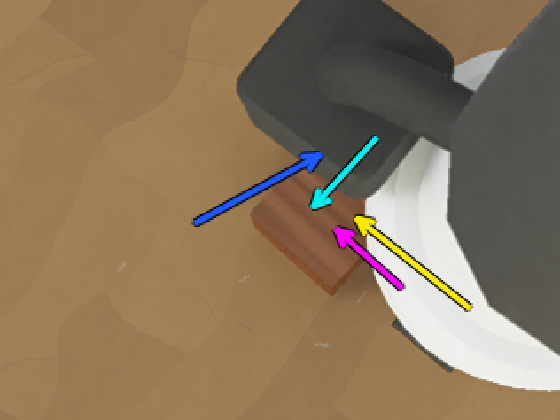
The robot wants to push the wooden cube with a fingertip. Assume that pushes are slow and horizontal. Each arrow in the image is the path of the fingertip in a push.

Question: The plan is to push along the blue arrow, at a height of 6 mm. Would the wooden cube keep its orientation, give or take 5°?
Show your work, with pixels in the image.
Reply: The push goes from (195, 222) to (318, 155).
In the image, it goes mostly right.
The center of mass is at (327, 217). Projected to the push's height, it's at (327, 222).
The push's line passes above the center of mass.
Pushing right, above the center of mass, turns it clockwise.
Answer: No
